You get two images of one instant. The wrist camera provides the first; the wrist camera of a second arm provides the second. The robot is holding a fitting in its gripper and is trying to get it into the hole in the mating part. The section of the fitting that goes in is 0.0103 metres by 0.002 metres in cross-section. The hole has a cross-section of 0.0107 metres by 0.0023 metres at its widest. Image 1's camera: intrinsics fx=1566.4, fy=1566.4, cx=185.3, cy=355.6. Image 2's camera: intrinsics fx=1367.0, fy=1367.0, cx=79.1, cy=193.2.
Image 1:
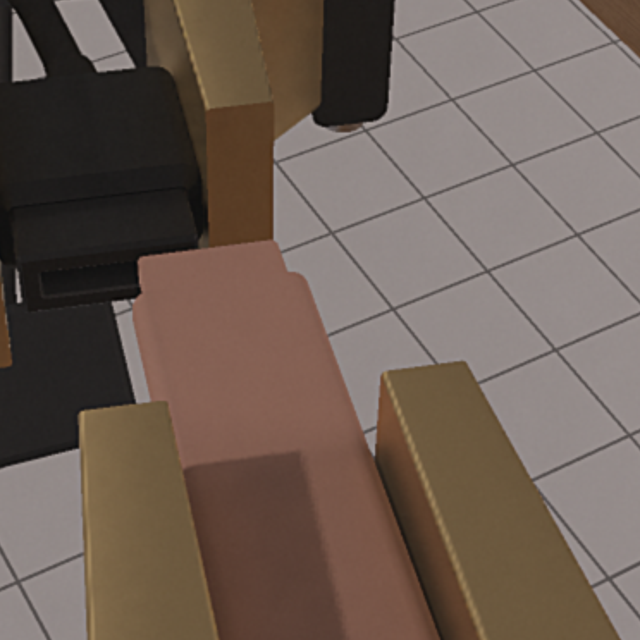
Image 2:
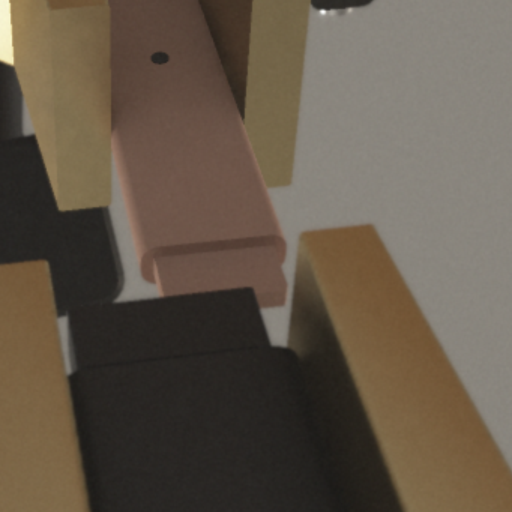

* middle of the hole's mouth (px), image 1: x=110, y=277
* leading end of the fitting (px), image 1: x=207, y=258
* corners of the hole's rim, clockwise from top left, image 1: x=40, y=273, x=177, y=256, x=178, y=280, x=43, y=297
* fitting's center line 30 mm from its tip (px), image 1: x=296, y=560
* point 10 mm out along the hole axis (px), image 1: x=127, y=362
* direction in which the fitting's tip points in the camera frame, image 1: [-0.17, -0.64, 0.75]
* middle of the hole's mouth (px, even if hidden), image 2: x=159, y=319
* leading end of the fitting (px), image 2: x=227, y=304
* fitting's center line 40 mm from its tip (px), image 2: x=148, y=38
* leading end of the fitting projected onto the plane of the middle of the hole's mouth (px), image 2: x=243, y=356
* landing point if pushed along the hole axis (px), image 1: x=194, y=211
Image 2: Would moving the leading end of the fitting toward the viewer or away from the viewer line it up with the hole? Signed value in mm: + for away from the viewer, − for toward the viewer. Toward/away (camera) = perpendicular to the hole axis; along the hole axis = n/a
-7
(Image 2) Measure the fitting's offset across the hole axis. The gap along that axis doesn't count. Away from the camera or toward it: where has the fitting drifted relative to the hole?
Away from it
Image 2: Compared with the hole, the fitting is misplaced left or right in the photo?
Right
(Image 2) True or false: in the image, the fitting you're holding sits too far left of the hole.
False
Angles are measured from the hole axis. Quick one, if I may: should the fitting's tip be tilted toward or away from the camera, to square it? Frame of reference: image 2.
Away
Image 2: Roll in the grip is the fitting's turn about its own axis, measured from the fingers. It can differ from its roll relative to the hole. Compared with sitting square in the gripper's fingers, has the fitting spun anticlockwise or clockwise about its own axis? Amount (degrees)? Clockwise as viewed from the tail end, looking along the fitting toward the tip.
0°
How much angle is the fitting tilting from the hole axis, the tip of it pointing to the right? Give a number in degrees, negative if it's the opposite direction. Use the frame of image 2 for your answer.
0
